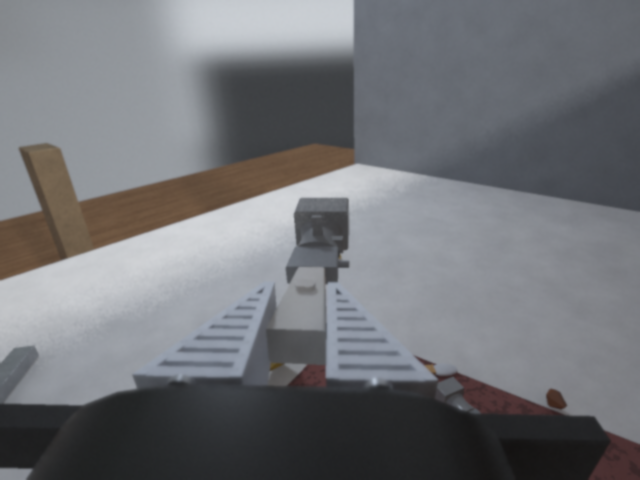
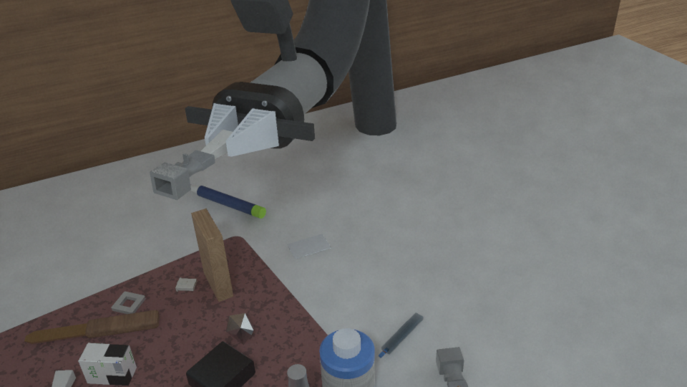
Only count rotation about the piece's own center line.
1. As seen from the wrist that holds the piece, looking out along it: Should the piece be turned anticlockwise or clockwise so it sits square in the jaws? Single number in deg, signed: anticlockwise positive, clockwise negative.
-3
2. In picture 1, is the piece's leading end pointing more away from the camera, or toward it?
away
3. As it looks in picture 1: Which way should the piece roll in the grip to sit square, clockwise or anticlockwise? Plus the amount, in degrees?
clockwise, 3 degrees
